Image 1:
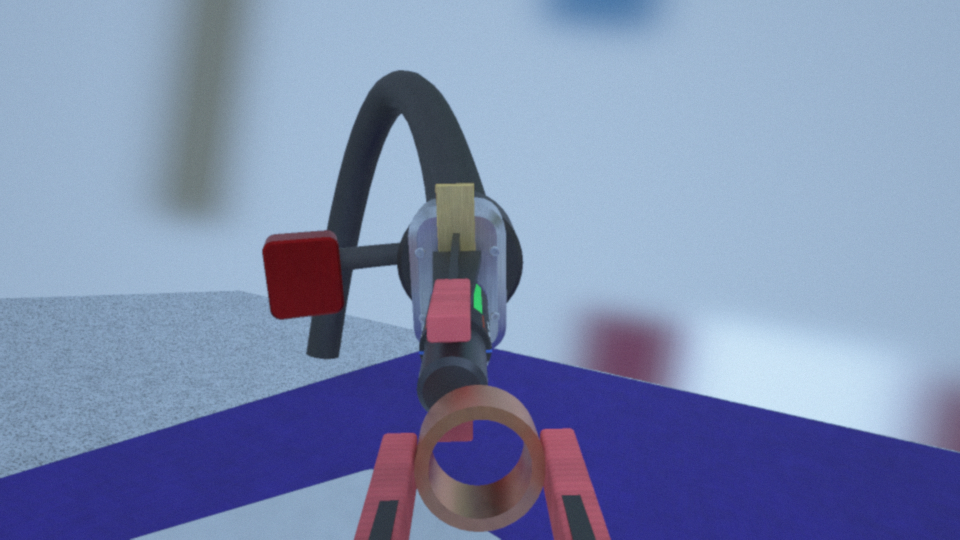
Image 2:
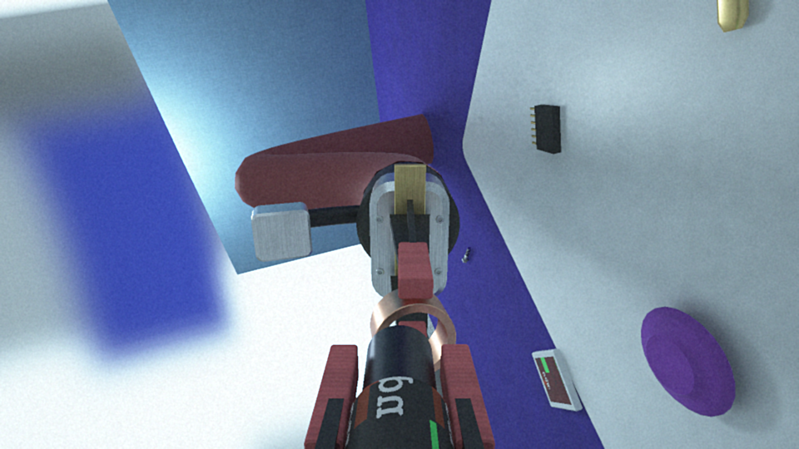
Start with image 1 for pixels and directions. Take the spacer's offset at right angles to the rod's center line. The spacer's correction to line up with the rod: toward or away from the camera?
Toward
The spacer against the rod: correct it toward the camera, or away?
toward the camera
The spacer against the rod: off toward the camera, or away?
away
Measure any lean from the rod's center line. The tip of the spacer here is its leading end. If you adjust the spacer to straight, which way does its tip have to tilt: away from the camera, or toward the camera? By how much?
Toward the camera, 9.6 degrees
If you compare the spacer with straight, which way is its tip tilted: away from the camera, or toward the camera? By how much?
Away from the camera, 9.6 degrees
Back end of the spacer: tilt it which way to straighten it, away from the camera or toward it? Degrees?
Away from the camera, 9.6°
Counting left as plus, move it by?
7.5 mm
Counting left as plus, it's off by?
-7.5 mm
